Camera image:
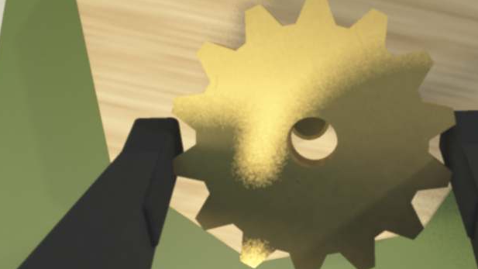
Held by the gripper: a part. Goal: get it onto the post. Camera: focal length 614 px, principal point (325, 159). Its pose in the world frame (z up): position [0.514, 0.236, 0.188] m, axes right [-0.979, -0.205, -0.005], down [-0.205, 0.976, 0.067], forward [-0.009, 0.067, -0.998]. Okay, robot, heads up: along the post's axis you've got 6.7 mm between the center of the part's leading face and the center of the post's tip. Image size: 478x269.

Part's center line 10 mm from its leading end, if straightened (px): (313, 137)
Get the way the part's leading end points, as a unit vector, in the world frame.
[-0.01, -0.08, -1.00]
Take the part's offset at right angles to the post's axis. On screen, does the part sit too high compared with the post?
No
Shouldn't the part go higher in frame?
Yes
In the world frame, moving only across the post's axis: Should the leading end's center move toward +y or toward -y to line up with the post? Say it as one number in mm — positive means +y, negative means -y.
-3.3
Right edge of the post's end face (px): (325, 119)
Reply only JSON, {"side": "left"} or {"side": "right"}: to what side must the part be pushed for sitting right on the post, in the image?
{"side": "left"}
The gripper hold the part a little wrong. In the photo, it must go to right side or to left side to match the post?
Left side
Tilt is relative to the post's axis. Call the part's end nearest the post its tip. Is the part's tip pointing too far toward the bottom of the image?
No
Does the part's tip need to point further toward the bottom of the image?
Yes
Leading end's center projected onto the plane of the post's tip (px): (315, 135)
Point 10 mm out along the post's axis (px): (307, 119)
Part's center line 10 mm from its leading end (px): (312, 141)
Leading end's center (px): (314, 136)
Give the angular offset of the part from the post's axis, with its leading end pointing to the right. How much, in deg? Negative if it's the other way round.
2
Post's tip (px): (308, 119)
